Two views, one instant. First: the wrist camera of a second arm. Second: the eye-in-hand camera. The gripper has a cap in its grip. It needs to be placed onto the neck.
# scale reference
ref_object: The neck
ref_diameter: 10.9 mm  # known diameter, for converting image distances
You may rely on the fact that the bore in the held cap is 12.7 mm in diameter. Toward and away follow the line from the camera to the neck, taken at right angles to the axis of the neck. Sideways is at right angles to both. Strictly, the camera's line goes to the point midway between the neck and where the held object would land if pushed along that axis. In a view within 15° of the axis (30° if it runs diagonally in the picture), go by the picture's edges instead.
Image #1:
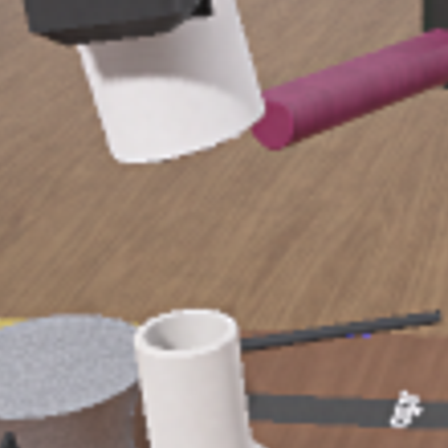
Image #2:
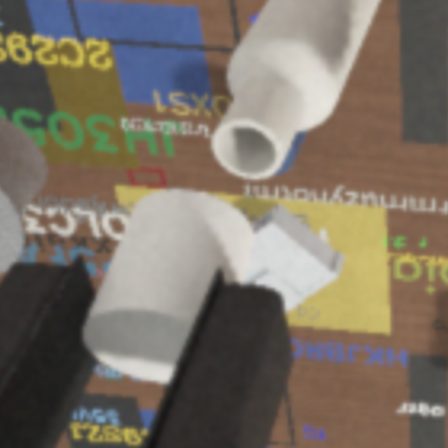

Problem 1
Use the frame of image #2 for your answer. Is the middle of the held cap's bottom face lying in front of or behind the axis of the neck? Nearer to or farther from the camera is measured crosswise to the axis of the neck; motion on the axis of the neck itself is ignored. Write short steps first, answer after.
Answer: Image #2: leading end at (194, 227), neck at (247, 150)
Image #1: leading end at (188, 132), neck at (185, 331)
Let g be the gap along the axis, d the offset away from image #2's camera, and s the offset to the right in image #2
s ≈ -1.3 mm
In image #2 it looks 11.9 mm out along the axis: 0.64 g + 0.77 d + 0.01 s = 11.9
In image #1 it looks 19.1 mm out along the axis: 0.91 g + 0.33 d - 0.27 s = 19.1
Solving: g = 21.5 mm, d = -2.4 mm
=> in front
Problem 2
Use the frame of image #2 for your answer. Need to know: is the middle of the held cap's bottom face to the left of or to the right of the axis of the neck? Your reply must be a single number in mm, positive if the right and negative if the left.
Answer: -1.3
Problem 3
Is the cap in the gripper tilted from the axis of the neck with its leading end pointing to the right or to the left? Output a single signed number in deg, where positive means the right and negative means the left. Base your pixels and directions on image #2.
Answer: -8
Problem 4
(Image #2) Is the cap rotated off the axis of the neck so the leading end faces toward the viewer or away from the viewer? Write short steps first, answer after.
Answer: If it were straight, the cap would be seen about 46° from end-on
It's seen about 54° from end-on
Its tail end leans 54 - 46 = 8° away from the viewer, so its leading end points toward the viewer
=> toward
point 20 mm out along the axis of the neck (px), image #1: (163, 147)
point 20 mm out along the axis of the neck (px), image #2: (201, 236)
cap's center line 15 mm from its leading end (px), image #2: (159, 326)
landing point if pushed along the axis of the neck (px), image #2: (245, 134)
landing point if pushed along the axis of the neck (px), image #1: (211, 332)
